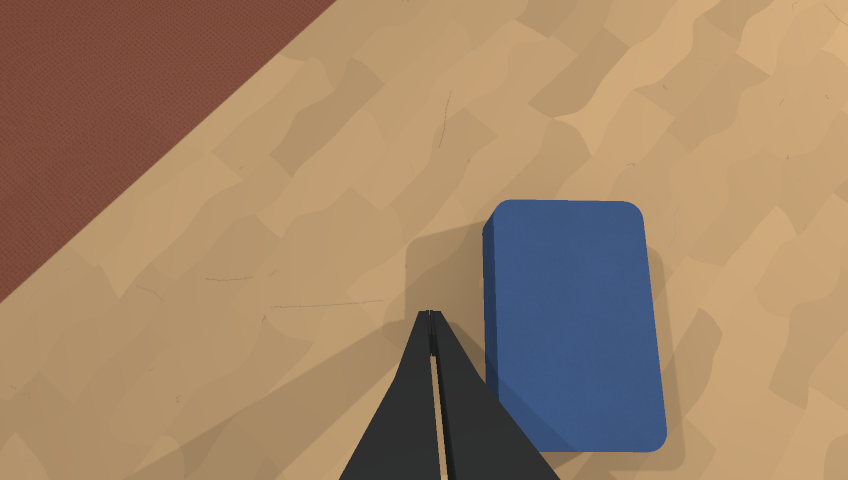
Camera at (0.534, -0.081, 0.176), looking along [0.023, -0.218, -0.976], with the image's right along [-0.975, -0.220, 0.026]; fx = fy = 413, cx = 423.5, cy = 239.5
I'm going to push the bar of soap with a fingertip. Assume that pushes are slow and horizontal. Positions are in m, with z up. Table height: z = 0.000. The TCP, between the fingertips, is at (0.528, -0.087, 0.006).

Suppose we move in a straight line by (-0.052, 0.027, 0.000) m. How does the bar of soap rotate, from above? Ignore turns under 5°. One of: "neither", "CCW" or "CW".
CCW

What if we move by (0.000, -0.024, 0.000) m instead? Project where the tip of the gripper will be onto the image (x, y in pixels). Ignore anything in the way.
(441, 263)
